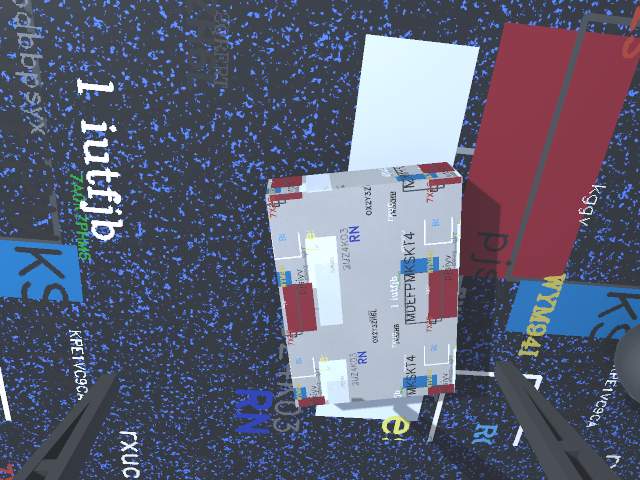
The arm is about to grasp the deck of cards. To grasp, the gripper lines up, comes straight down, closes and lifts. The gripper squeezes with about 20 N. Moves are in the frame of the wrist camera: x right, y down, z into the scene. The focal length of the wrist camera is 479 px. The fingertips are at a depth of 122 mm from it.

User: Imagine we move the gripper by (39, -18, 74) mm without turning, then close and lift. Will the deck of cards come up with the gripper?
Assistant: No

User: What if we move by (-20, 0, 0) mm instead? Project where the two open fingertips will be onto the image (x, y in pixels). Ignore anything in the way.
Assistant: (40, 380) and (418, 368)

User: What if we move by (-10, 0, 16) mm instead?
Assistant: (105, 364) and (439, 353)

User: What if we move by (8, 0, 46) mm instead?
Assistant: (196, 341) and (468, 333)

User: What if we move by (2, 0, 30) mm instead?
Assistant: (166, 352) and (468, 343)
